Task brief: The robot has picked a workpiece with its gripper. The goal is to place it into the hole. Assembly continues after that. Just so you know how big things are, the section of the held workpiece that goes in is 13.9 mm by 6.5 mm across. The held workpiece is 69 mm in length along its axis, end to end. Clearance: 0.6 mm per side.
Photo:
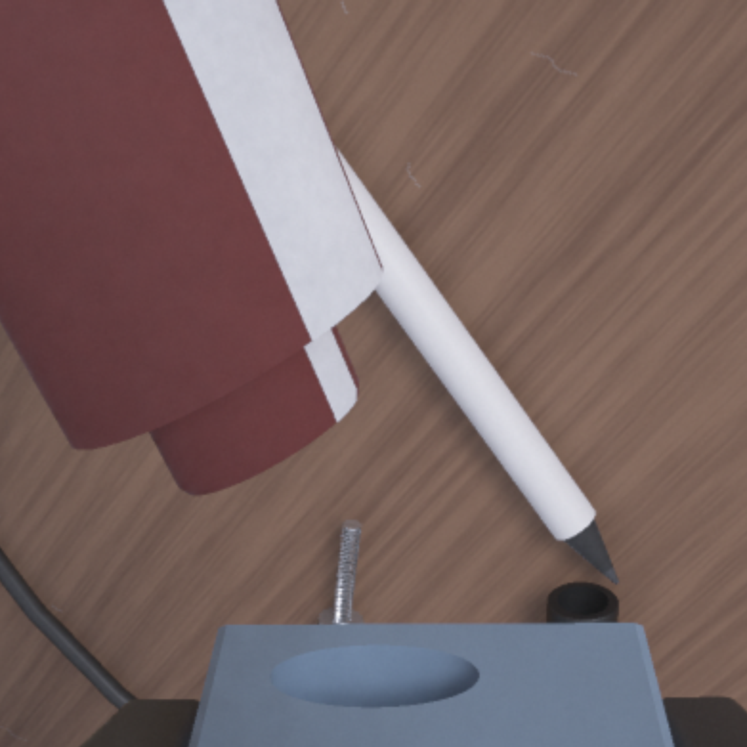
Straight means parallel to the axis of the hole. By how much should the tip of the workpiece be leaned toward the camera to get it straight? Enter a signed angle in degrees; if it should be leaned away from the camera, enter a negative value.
4°
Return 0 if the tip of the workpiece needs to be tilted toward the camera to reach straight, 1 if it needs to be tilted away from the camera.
0
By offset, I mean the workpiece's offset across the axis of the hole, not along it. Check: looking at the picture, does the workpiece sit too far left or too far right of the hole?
Too far left
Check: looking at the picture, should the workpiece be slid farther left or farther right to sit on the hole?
Farther right
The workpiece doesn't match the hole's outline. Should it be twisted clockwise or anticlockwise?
clockwise
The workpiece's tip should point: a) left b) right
a
